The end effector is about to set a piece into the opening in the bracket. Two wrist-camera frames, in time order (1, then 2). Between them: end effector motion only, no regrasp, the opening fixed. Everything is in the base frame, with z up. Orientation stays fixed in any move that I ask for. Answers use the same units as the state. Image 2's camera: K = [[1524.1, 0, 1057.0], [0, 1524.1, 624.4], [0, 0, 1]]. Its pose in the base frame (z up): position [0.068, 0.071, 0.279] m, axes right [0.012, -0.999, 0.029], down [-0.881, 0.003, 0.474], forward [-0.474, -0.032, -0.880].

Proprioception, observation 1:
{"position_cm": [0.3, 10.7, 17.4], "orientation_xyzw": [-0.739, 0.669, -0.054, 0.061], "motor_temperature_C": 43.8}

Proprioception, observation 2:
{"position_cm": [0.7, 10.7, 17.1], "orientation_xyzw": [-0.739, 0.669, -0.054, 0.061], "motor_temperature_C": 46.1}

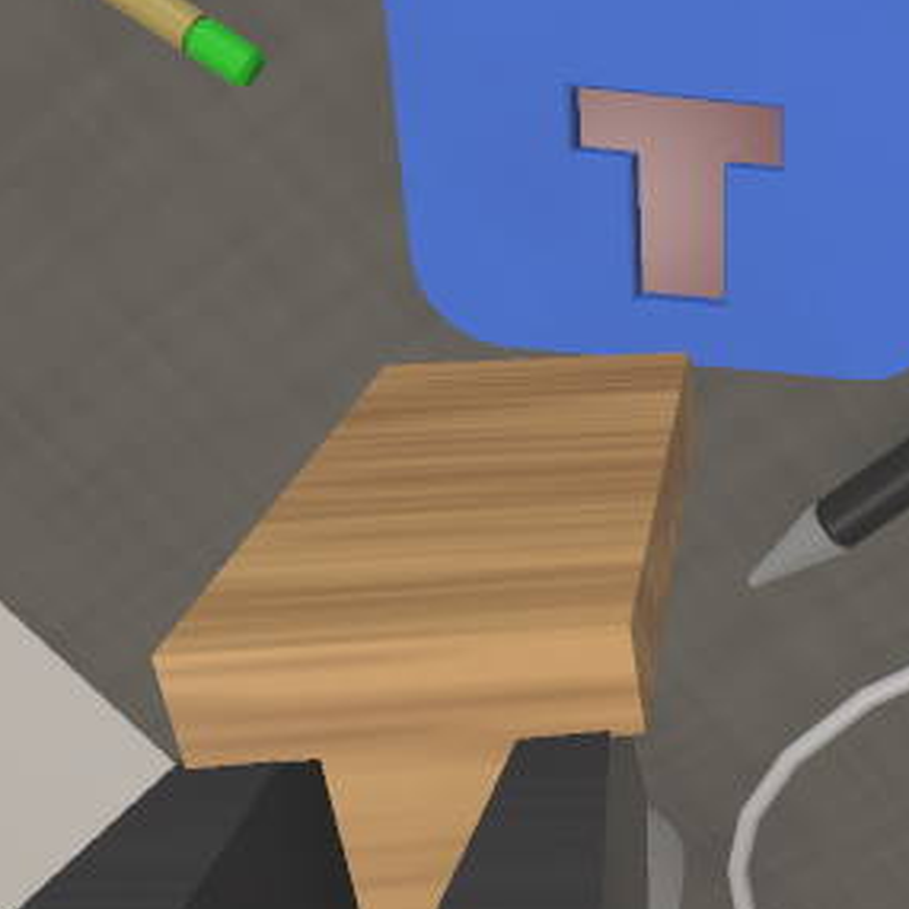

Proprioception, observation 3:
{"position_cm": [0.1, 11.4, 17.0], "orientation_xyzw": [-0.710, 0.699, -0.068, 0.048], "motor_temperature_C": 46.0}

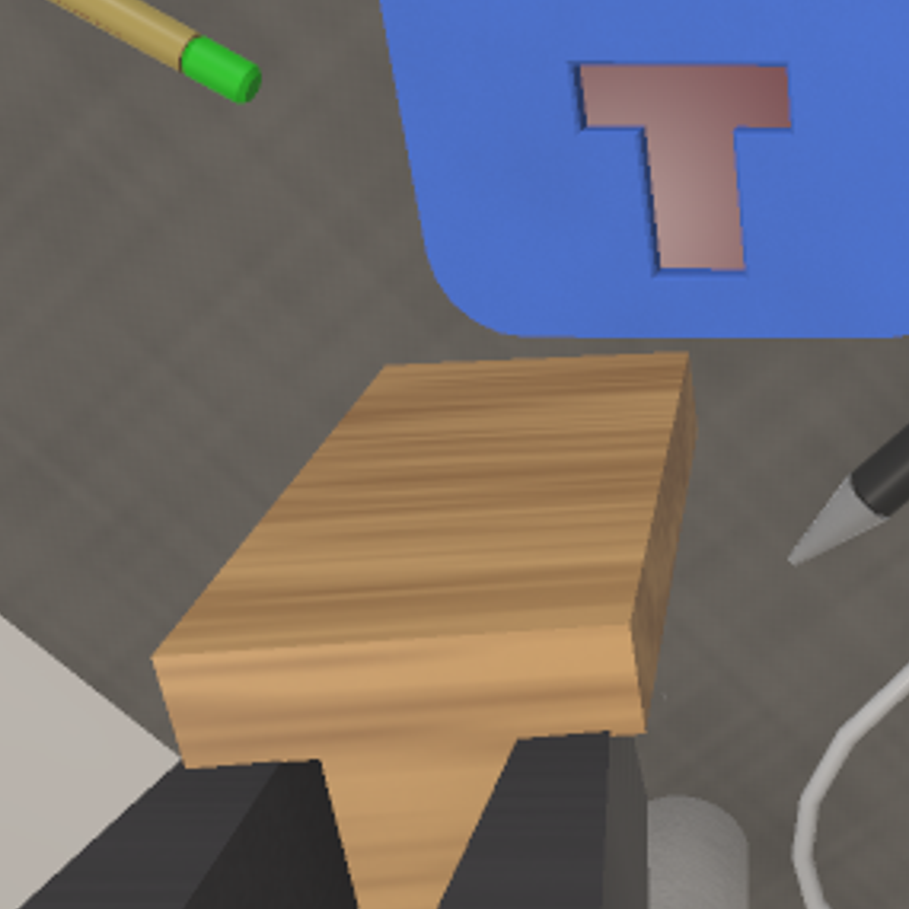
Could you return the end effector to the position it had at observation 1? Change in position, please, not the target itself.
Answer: [0.2, -0.7, 0.4]

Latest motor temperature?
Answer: 46.0 C

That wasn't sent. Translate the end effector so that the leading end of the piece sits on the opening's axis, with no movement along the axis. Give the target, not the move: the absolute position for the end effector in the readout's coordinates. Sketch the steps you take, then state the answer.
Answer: Now at [0.1, 11.4, 17.0]
Move by [1.7, -0.1, 0.0]
x: 0.1 + 1.7 = 1.8
y: 11.4 - 0.1 = 11.3
z: 17.0 + 0.0 = 17.0
Answer: [1.8, 11.3, 17.0]
